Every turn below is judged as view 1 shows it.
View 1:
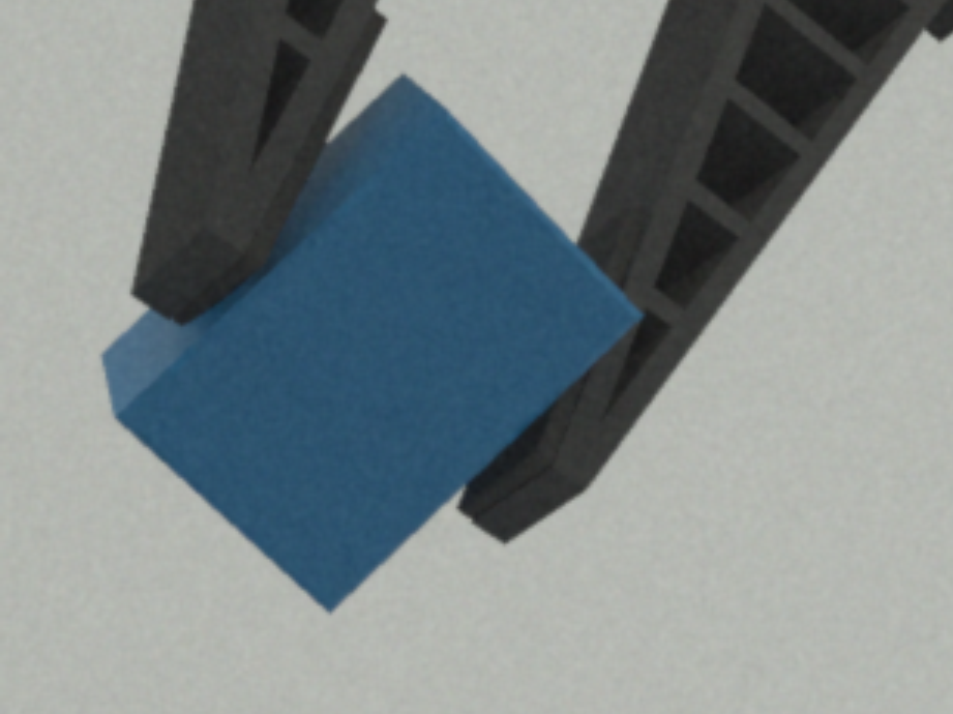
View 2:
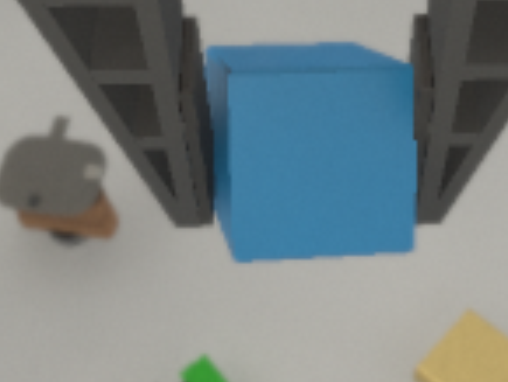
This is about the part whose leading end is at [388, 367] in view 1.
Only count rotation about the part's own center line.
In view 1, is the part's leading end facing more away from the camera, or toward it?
toward
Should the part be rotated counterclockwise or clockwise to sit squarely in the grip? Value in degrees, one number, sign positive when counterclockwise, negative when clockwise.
10
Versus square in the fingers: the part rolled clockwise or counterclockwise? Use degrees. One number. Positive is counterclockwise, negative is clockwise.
-10
